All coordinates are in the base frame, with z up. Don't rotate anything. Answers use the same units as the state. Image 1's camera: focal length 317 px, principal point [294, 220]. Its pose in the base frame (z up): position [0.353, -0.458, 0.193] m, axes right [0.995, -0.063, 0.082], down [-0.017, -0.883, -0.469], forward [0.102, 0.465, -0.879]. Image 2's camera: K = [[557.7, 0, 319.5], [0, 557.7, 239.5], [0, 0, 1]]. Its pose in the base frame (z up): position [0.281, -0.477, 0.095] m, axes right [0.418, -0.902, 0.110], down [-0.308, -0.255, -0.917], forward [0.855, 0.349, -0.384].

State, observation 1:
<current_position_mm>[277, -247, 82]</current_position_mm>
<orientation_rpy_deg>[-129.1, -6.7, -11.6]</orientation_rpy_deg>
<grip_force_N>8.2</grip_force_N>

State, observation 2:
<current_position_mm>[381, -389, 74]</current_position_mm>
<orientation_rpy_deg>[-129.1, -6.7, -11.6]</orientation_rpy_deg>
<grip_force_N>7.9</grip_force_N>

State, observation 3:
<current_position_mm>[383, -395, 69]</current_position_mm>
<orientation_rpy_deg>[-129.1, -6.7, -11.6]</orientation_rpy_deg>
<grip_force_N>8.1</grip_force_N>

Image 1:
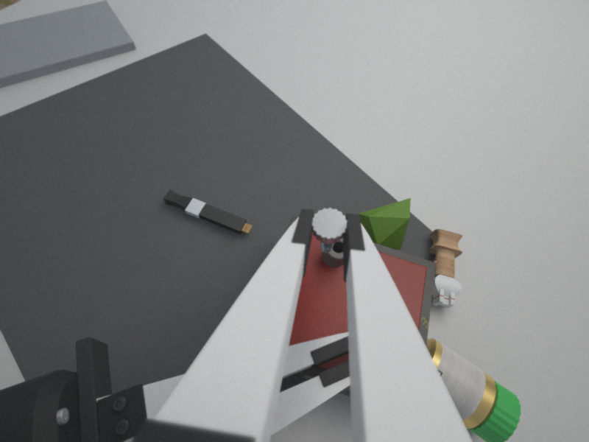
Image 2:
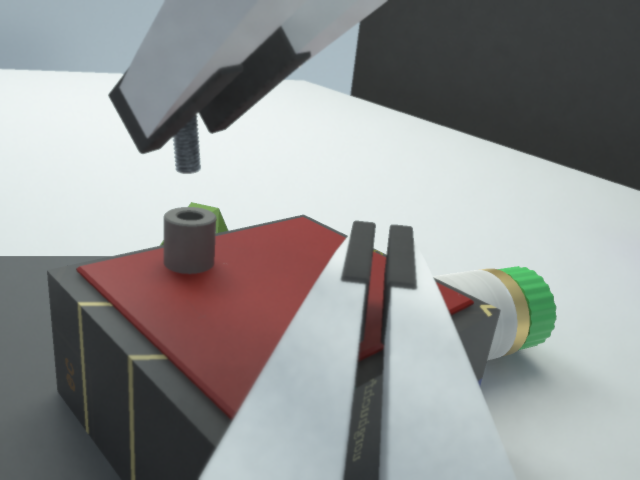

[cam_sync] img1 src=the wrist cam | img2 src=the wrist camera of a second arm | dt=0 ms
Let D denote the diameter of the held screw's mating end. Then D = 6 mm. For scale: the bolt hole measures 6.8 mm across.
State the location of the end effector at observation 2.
[381, -389, 74]

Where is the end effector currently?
[383, -395, 69]

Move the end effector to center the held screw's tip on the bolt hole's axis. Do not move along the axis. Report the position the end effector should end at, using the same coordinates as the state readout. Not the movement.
[393, -388, 69]
